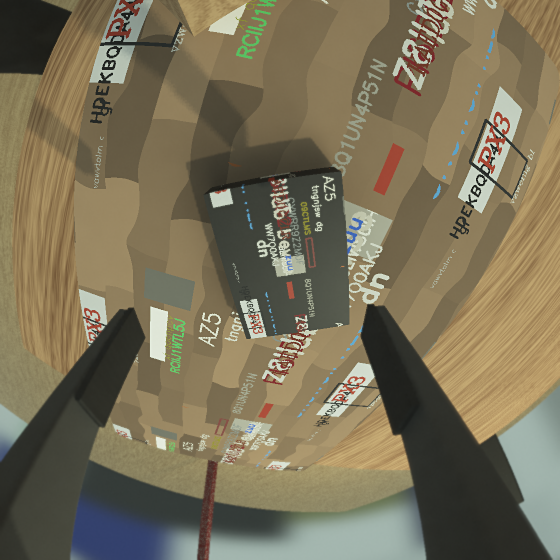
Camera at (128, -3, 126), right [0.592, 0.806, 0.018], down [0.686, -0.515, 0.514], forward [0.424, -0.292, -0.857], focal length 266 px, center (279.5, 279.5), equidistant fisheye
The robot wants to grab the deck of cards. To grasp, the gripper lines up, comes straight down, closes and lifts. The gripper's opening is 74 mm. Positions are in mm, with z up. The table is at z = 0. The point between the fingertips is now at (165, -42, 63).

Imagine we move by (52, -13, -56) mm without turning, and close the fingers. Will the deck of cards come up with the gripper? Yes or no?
No

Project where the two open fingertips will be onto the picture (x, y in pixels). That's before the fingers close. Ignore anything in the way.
(232, 327) and (355, 324)

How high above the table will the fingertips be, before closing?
8 mm

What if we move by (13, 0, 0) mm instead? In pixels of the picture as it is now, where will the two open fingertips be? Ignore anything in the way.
(168, 346) and (378, 342)

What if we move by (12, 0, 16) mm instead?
(153, 378) and (391, 375)
